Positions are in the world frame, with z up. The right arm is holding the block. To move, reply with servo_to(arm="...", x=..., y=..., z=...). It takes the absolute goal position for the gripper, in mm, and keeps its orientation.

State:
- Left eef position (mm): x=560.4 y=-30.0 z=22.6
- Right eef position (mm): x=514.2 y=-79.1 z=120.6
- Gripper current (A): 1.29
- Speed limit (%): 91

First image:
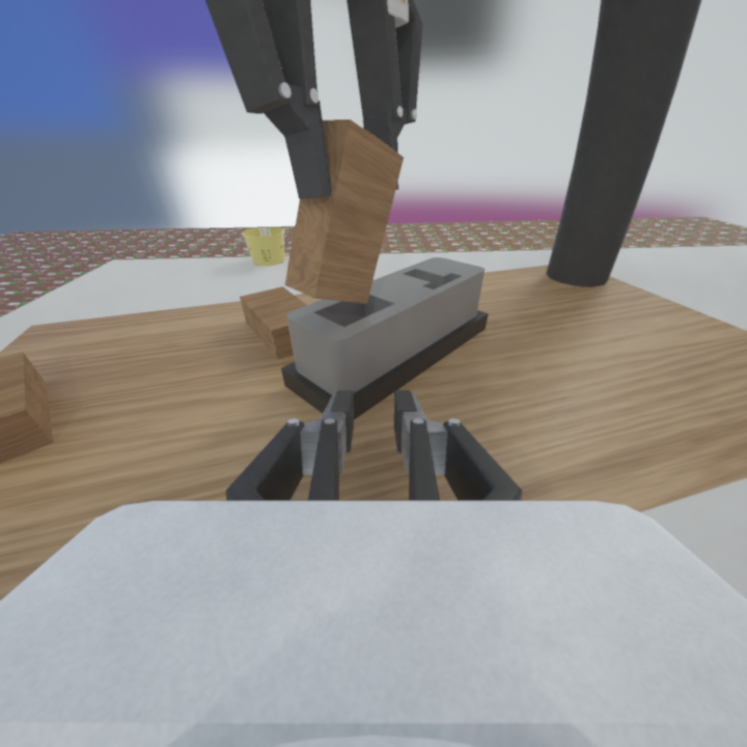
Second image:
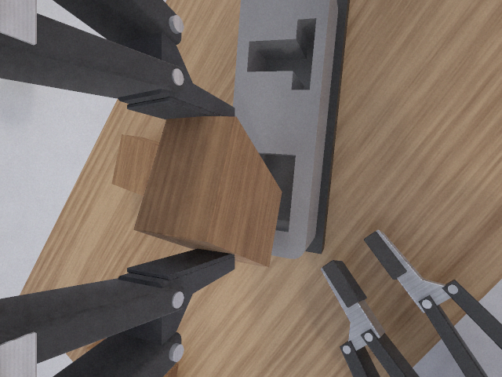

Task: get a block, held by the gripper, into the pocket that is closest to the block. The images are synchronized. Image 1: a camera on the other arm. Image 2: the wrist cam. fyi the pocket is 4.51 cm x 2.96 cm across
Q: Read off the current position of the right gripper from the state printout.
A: x=514.2 y=-79.1 z=120.6
